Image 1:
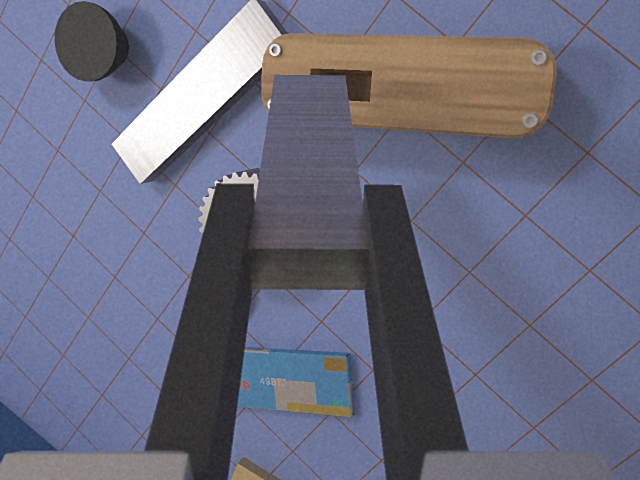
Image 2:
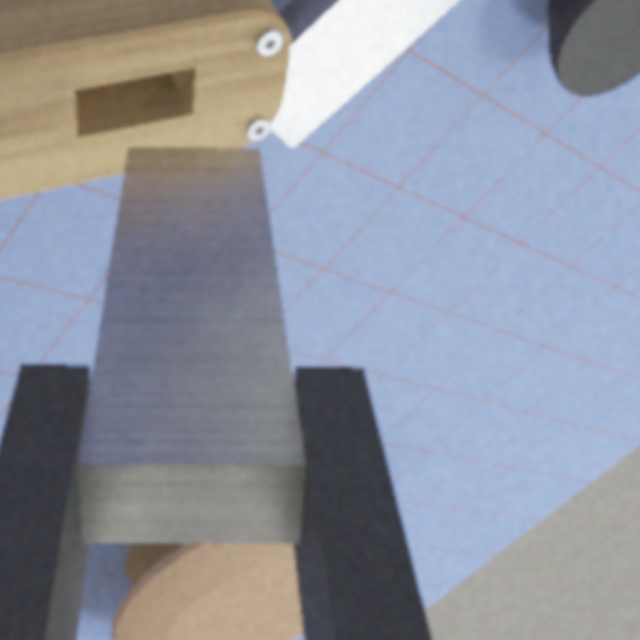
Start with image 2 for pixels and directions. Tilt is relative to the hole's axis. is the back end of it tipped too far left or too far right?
left
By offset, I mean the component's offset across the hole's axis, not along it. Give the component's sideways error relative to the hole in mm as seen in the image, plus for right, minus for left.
+2.8 mm
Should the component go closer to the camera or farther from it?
Farther
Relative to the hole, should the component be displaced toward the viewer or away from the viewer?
Away from the viewer
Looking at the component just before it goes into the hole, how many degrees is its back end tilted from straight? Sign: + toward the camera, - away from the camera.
+28.8°
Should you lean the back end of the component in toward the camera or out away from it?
away
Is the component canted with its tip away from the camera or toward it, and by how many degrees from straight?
Tip away from the camera, 28.8°
